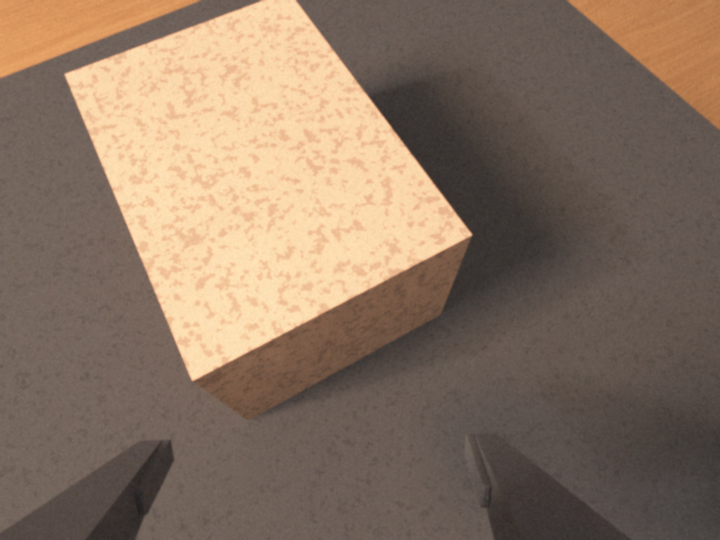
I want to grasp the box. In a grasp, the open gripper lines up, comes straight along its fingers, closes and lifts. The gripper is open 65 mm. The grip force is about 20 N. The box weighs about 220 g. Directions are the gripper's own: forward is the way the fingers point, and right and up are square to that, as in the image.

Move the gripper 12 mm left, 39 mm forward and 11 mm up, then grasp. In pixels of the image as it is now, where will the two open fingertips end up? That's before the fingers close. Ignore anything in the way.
(172, 327) and (396, 323)

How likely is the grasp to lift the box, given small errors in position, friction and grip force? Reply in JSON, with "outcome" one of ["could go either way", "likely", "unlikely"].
{"outcome": "unlikely"}

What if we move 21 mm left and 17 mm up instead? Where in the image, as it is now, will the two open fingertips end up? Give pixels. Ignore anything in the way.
(64, 384) and (371, 378)

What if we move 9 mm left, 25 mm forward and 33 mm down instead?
(187, 484) and (409, 480)

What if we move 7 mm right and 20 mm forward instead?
(225, 395) and (473, 390)

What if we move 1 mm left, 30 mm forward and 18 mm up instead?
(197, 319) and (440, 314)
